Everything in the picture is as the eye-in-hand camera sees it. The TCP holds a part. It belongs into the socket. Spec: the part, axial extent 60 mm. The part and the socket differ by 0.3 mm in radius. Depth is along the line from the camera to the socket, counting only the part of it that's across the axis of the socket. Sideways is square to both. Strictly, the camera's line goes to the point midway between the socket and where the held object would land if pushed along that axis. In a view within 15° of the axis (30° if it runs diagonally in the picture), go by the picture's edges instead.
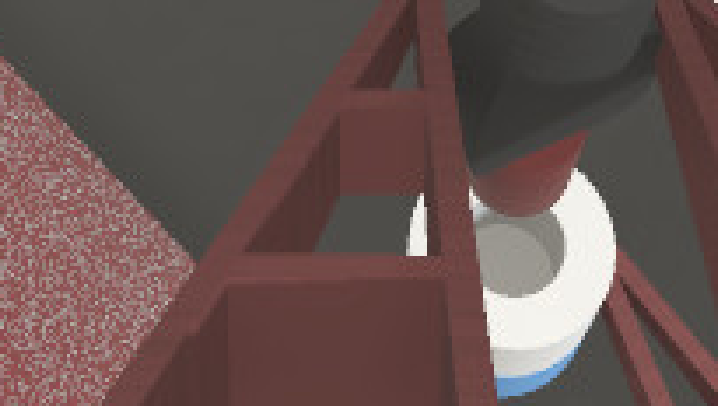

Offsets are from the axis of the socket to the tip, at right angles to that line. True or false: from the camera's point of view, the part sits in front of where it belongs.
False

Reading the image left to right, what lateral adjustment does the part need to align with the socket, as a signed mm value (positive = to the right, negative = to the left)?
+2.2 mm

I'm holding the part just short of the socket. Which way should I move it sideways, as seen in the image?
Right.

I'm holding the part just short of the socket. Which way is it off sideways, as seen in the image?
Left.
